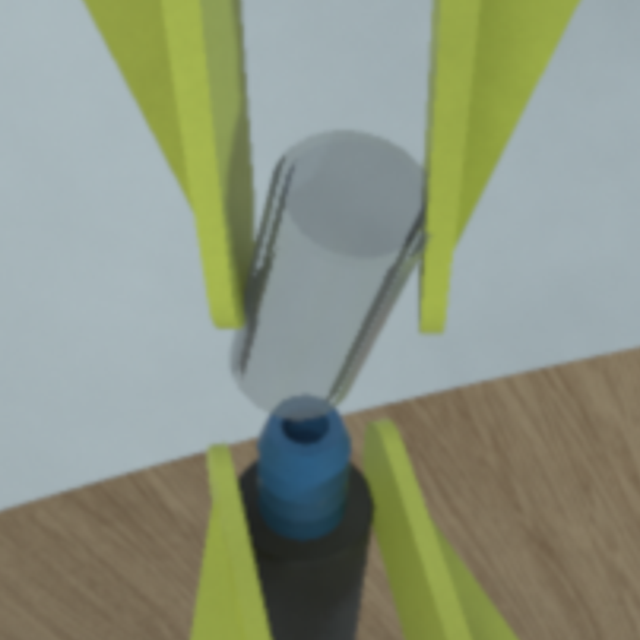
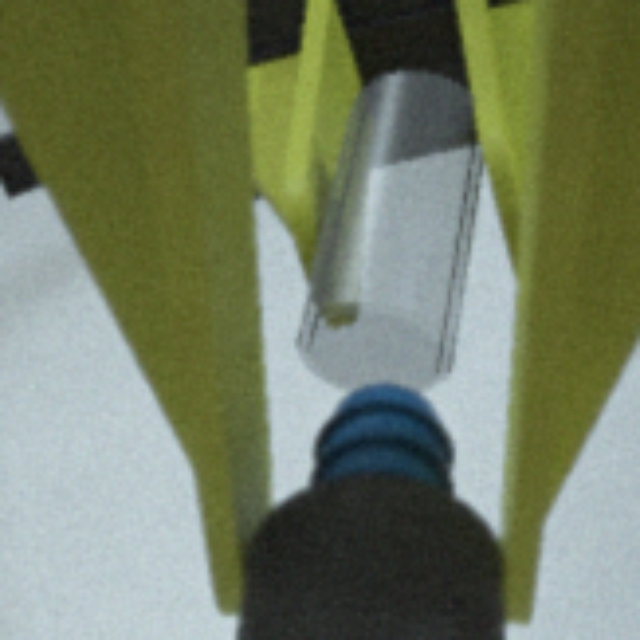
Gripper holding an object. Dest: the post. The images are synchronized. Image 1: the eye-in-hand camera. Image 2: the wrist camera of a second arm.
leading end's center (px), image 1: (293, 361)
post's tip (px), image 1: (305, 424)
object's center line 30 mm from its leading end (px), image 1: (346, 220)
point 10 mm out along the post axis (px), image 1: (307, 373)
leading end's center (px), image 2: (374, 354)
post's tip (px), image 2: (385, 425)
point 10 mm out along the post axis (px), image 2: (390, 360)
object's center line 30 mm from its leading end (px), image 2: (414, 145)
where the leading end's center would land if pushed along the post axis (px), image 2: (368, 431)
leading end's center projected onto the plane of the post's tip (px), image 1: (291, 422)
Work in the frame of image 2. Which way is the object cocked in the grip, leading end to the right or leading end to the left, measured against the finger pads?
left
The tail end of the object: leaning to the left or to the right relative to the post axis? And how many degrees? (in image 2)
right, 4°
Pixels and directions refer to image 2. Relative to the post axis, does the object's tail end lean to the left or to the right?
right
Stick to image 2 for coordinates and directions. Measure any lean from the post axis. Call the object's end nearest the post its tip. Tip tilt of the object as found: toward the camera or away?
As found, the tip is tilted 16° away from the camera.
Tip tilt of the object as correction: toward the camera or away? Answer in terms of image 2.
As correction, the tip should be tilted 16° toward the camera.
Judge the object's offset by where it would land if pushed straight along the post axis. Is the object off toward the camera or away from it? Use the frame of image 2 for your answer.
away
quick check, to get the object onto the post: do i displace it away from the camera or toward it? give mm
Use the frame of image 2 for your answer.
toward the camera, 0.8 mm
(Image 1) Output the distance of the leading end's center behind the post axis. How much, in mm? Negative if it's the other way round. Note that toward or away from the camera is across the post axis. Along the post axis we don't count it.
+0.3
